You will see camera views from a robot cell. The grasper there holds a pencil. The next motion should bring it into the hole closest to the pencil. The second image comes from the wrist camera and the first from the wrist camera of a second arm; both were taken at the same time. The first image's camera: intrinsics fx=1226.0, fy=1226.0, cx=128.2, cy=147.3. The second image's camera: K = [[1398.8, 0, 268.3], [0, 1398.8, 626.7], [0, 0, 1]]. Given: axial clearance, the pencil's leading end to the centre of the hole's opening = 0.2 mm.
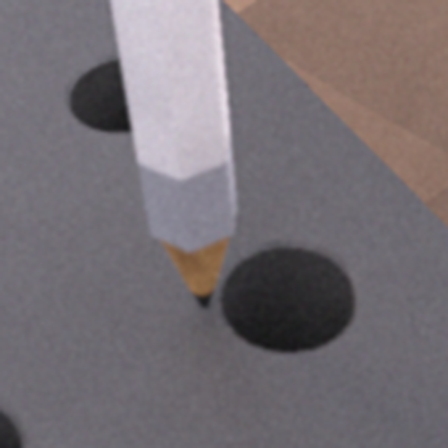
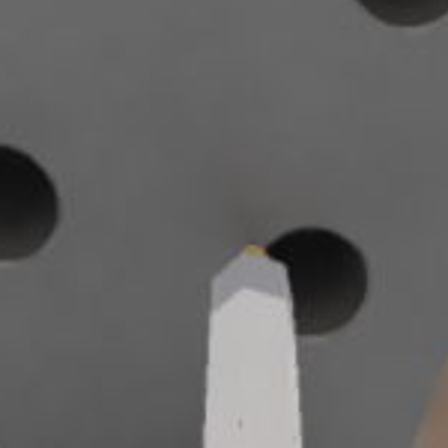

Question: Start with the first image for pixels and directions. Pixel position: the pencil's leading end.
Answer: [204, 305]
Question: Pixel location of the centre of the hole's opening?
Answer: [287, 294]
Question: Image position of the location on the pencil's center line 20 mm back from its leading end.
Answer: [184, 148]
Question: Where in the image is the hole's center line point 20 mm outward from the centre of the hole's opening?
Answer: [284, 138]
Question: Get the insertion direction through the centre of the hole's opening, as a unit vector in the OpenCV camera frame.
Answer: [0.10, 0.71, 0.69]
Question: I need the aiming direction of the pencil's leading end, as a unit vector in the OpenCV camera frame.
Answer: [0.12, 0.72, 0.68]
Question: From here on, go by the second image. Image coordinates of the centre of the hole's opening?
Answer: [310, 285]
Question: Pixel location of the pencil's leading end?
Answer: [252, 246]
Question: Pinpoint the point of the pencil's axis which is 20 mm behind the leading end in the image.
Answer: [253, 326]
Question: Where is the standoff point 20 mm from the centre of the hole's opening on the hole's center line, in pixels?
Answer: [318, 374]
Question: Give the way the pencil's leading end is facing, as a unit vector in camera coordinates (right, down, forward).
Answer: [-0.01, -0.60, 0.80]
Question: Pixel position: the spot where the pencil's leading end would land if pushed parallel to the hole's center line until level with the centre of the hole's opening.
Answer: [252, 245]
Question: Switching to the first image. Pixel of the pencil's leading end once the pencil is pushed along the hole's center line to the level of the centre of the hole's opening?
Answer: [205, 306]
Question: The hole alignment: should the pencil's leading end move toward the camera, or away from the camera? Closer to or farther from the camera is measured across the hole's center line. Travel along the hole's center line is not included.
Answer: away
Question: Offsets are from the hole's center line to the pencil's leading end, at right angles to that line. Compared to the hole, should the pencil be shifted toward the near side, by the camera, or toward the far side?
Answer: Toward the far side, 0.9 mm.
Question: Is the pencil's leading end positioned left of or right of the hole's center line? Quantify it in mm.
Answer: 7.6 mm left
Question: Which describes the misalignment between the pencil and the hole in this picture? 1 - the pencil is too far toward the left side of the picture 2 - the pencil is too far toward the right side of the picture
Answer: 1
